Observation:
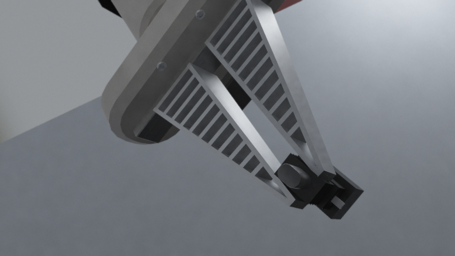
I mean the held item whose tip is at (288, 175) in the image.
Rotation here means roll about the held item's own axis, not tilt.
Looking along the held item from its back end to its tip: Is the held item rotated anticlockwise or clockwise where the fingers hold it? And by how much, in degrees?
Clockwise, 7 deg
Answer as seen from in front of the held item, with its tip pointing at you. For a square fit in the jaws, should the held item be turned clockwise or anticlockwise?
Clockwise
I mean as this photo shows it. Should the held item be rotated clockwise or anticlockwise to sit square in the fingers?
Clockwise
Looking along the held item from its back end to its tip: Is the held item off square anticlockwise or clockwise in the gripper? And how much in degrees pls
Clockwise, 7 deg
